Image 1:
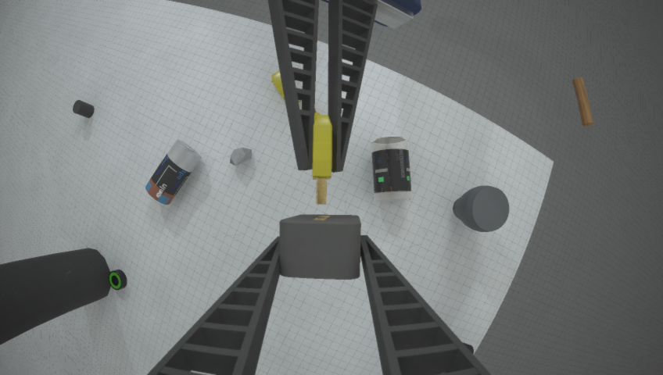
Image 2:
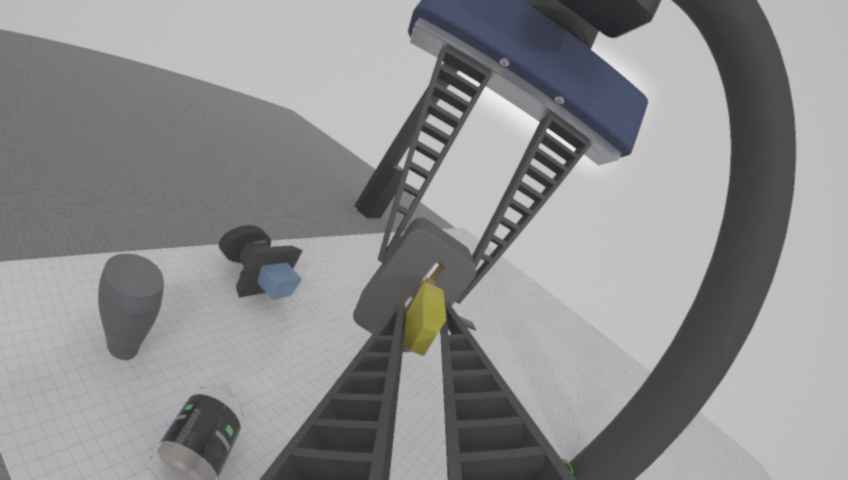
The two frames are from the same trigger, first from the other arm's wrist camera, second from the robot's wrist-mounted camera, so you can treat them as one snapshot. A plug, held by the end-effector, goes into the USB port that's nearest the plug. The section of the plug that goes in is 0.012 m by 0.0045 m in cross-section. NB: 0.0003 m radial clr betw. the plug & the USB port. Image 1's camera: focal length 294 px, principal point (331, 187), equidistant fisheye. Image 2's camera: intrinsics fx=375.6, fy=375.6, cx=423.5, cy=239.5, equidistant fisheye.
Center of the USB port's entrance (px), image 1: (319, 219)
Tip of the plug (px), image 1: (321, 204)
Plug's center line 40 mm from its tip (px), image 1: (322, 121)
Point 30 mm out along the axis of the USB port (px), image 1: (320, 153)
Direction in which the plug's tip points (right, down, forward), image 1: [-0.01, 1.00, -0.04]
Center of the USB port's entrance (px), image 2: (432, 274)
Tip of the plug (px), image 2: (424, 290)
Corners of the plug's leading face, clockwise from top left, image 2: (426, 276), (436, 281), (423, 304), (413, 299)
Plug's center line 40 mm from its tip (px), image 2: (423, 339)
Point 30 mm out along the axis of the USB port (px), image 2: (433, 304)
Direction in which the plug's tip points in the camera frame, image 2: [0.01, -0.27, 0.96]
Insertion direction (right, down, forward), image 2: [0.01, -0.27, 0.96]
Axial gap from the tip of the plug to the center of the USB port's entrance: 6.7 mm
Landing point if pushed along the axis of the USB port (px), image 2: (425, 284)
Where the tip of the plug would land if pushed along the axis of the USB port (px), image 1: (320, 218)

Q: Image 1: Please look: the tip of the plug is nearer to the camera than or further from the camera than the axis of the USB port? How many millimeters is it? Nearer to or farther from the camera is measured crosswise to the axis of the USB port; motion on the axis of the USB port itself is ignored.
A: Further, 5.7 mm

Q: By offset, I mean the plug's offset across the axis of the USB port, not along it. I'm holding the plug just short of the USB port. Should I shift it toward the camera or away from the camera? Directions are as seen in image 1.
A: I should shift it toward the camera.

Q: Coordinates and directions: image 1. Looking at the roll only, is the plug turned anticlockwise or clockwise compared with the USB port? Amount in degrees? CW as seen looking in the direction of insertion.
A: Anticlockwise, 8.9 degrees

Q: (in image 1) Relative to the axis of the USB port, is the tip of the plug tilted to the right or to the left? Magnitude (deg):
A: Right, 0.2 degrees

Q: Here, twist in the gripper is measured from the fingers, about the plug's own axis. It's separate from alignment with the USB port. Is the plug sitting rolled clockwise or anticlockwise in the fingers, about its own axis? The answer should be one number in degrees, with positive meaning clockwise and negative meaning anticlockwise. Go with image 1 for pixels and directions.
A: 28.2

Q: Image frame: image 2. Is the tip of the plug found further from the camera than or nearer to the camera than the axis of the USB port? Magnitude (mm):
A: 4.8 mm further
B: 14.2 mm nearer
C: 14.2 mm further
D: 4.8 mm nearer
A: A

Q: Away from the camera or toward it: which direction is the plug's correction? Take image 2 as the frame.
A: Toward the camera.
